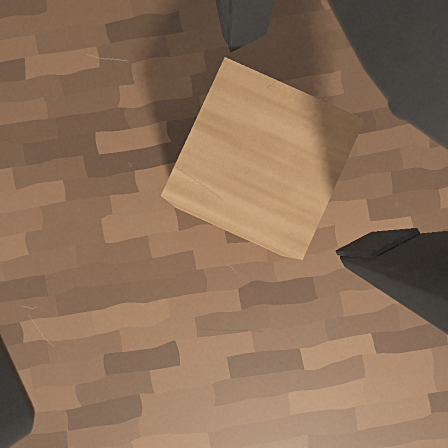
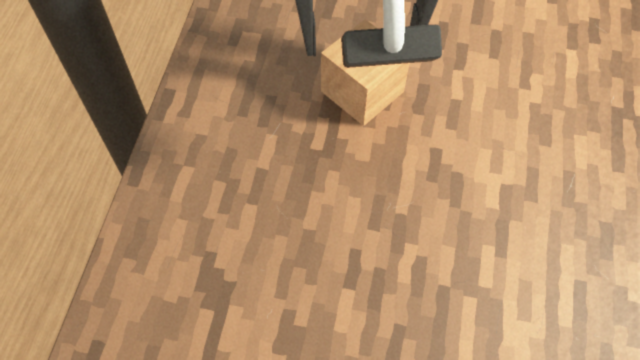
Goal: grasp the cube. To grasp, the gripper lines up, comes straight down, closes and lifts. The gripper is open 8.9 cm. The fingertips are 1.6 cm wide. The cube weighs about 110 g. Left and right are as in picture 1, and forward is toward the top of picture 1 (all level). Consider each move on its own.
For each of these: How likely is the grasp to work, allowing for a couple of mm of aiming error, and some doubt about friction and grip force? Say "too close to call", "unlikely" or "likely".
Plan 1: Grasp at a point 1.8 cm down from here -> unlikely
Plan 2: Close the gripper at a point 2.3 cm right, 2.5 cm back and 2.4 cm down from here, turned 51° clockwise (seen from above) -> unlikely
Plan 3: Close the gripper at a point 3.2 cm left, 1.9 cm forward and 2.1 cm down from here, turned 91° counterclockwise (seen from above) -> unlikely
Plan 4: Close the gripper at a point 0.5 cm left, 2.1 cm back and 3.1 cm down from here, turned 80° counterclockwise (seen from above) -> unlikely
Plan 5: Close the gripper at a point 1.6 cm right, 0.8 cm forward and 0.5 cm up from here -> unlikely
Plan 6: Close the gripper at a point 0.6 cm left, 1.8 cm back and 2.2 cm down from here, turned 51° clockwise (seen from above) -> likely
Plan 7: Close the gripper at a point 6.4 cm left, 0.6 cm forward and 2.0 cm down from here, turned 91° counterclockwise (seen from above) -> unlikely
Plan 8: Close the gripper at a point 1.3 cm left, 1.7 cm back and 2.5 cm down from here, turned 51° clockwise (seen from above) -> likely
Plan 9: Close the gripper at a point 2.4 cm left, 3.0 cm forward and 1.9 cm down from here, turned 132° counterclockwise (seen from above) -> unlikely
